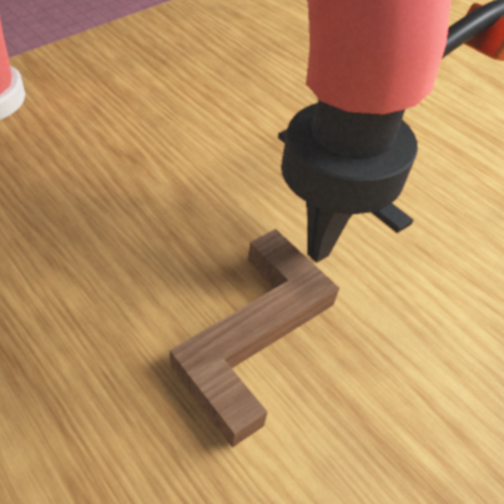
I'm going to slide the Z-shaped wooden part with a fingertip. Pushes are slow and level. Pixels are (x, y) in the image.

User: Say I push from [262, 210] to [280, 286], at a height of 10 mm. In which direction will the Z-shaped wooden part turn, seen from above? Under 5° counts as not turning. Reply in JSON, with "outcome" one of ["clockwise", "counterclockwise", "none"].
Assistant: {"outcome": "clockwise"}
